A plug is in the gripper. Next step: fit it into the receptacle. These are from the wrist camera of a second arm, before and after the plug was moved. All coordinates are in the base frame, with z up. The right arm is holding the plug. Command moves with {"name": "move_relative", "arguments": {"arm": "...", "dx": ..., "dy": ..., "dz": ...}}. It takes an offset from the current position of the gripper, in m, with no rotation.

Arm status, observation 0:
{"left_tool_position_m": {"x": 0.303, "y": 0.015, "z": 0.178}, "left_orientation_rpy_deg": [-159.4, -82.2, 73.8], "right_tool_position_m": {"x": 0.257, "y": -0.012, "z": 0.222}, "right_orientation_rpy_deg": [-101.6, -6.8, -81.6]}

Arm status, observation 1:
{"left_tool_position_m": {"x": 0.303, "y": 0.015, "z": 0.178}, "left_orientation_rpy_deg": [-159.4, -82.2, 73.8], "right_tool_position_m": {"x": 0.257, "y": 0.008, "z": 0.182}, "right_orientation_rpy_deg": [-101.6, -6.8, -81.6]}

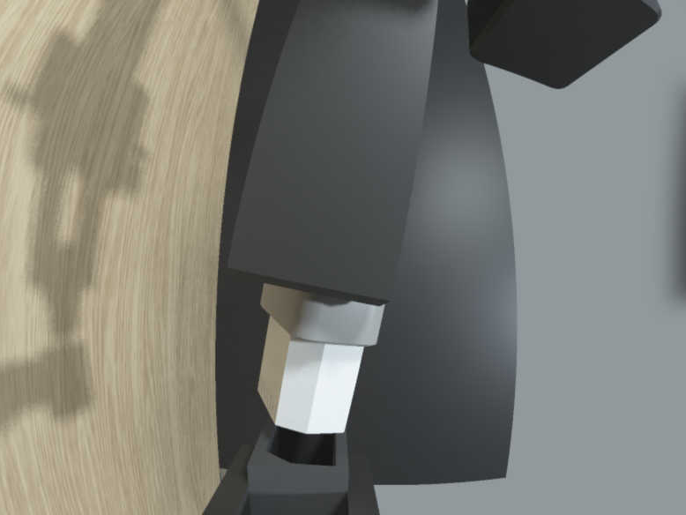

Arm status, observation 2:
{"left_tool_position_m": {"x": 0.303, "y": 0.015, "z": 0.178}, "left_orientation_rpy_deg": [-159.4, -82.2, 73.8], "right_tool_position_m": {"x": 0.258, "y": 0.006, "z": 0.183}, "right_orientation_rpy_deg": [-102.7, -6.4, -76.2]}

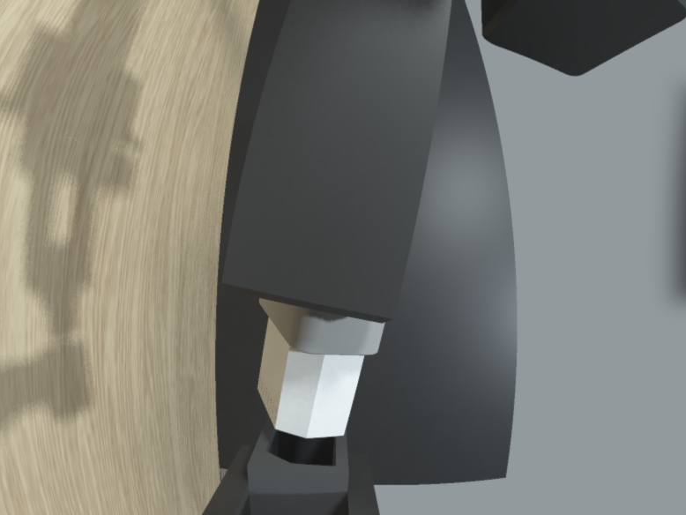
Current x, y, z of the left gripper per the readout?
{"x": 0.303, "y": 0.015, "z": 0.178}

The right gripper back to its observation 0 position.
{"name": "move_relative", "arguments": {"arm": "right", "dx": -0.001, "dy": -0.018, "dz": 0.039}}
